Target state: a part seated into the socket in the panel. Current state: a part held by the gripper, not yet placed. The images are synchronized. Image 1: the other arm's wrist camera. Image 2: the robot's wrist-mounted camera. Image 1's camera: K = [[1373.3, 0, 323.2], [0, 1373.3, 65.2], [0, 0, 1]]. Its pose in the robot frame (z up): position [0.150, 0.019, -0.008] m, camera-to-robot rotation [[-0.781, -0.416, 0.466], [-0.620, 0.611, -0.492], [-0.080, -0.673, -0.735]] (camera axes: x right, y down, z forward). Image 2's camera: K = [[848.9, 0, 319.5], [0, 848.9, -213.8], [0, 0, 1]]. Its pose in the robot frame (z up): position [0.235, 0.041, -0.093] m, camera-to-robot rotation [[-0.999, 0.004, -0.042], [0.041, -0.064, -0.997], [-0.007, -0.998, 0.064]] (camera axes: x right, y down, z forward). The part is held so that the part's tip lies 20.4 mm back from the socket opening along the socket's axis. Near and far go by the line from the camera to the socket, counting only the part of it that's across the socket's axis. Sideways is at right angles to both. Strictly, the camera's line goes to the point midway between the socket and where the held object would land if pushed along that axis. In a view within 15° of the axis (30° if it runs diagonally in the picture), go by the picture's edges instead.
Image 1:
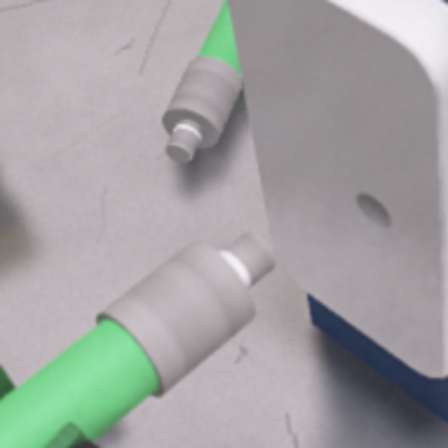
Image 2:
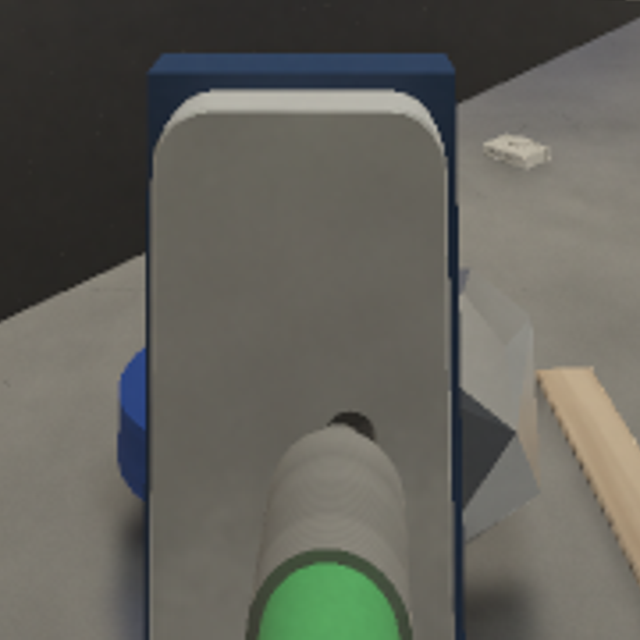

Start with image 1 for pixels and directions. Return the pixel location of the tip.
(260, 249)

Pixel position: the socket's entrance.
(374, 211)

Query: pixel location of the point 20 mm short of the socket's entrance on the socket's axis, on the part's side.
(279, 304)

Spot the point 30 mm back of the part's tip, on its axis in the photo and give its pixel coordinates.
(80, 394)

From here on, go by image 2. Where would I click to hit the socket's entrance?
(349, 439)

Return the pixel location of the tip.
(339, 455)

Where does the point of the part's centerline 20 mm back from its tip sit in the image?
(330, 616)

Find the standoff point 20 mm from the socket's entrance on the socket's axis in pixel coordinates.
(353, 577)

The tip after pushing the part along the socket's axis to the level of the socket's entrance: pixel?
(338, 338)

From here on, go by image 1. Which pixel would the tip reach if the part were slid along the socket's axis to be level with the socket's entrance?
(361, 153)

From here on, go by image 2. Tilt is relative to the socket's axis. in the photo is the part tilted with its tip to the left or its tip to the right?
right

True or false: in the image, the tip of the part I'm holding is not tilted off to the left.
True

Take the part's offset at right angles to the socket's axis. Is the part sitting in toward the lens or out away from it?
in

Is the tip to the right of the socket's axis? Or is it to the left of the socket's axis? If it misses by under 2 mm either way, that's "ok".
ok

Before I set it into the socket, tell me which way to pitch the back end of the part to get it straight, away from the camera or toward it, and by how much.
Away from the camera by 5°

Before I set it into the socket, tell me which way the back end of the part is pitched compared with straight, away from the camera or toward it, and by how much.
Toward the camera by 5°

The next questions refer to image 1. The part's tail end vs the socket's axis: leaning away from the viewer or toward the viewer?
Toward

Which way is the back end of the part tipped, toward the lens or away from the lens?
Toward the lens
